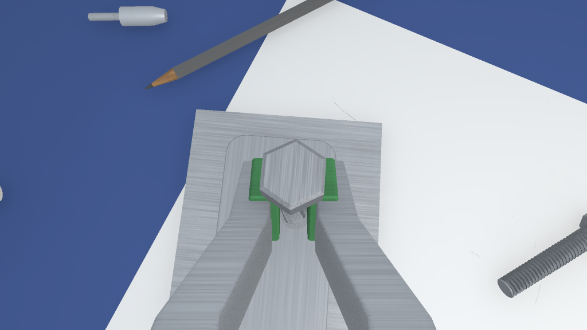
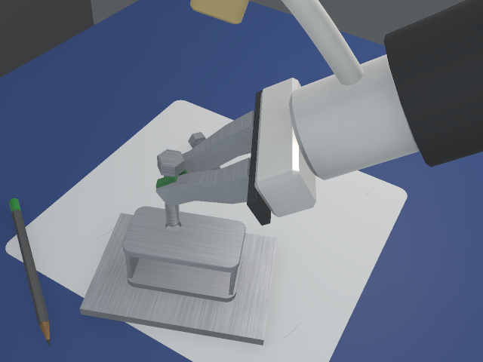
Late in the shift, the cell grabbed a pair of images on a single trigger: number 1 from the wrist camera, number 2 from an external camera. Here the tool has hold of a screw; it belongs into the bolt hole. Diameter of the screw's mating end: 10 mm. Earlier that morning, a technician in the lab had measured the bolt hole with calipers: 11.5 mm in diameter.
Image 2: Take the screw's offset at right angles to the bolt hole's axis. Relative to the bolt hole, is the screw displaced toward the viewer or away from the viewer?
Toward the viewer
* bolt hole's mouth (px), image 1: (295, 214)
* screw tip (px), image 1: (293, 211)
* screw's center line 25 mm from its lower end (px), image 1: (293, 199)
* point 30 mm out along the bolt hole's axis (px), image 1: (295, 200)
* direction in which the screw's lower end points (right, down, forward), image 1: [0.00, 0.25, 0.97]
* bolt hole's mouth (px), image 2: (173, 225)
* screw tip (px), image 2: (172, 221)
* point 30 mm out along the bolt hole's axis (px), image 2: (172, 196)
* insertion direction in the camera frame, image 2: [-0.07, 0.72, 0.69]
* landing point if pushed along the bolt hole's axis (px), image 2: (172, 226)
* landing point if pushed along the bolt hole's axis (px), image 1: (293, 213)
